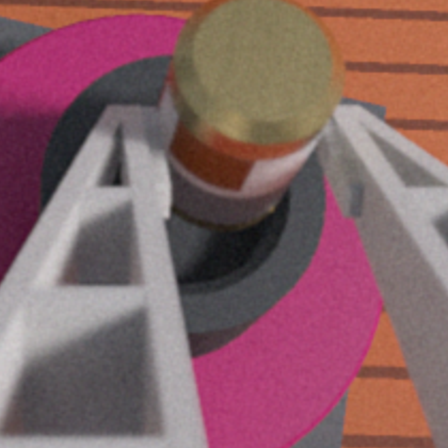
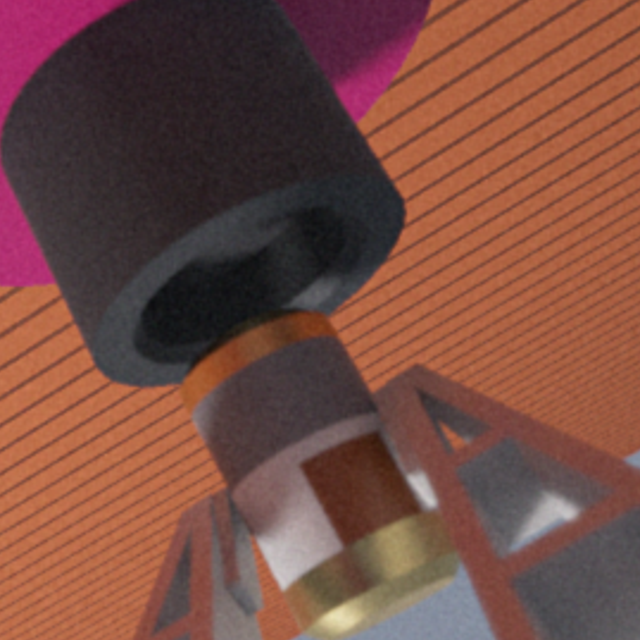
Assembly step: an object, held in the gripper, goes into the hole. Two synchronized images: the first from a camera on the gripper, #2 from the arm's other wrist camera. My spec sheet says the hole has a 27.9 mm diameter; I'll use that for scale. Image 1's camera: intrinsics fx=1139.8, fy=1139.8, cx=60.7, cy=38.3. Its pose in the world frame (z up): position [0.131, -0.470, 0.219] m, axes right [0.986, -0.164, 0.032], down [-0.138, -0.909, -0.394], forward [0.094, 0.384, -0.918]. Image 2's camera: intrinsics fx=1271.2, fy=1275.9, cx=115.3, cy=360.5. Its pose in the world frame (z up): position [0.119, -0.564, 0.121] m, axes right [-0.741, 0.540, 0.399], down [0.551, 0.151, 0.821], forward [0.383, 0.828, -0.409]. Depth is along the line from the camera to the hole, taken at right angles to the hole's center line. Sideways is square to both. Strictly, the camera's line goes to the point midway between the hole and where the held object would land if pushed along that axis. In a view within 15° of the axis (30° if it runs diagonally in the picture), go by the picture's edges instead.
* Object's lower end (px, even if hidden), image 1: (214, 167)
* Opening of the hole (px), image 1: (183, 186)
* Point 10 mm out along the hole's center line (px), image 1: (193, 166)
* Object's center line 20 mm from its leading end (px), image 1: (239, 111)
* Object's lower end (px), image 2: (247, 344)
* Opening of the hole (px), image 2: (250, 290)
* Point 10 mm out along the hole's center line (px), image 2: (288, 358)
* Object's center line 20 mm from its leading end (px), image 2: (325, 489)
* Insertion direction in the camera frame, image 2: [-0.40, -0.82, 0.41]
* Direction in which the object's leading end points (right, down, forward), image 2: [-0.42, -0.84, 0.34]
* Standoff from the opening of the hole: 5.2 mm
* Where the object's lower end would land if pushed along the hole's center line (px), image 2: (228, 310)
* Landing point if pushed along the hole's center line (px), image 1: (209, 177)

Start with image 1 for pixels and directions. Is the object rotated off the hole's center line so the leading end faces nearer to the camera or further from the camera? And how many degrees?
Nearer, 4°

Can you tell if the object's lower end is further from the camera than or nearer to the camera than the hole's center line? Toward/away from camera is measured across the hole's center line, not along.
Further

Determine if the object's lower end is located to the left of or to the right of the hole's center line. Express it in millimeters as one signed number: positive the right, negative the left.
2.7

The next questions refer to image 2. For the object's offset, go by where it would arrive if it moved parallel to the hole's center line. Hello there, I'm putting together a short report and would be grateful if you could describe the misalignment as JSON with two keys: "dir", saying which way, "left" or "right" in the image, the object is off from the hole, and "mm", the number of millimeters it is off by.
{"dir": "left", "mm": 3.6}

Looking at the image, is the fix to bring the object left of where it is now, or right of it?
The fix is to bring it right.
